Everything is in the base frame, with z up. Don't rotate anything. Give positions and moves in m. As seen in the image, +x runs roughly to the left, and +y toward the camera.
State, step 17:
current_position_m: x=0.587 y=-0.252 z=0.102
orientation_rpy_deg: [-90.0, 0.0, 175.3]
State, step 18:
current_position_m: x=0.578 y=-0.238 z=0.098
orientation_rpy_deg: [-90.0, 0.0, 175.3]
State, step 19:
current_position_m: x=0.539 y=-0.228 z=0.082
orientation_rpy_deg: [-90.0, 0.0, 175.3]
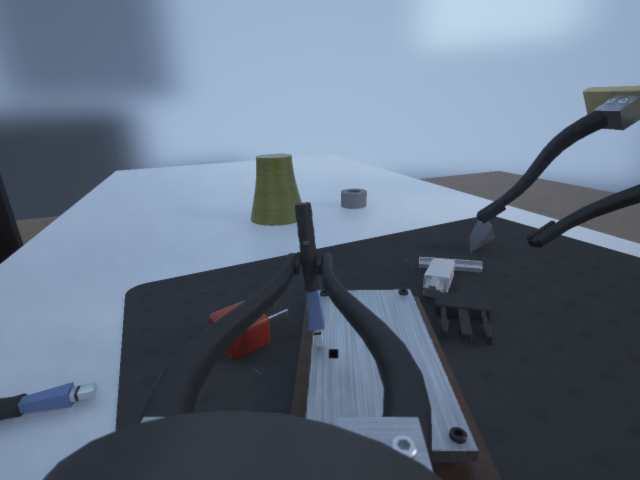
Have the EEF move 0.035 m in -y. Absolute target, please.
x=0.539 y=-0.263 z=0.082
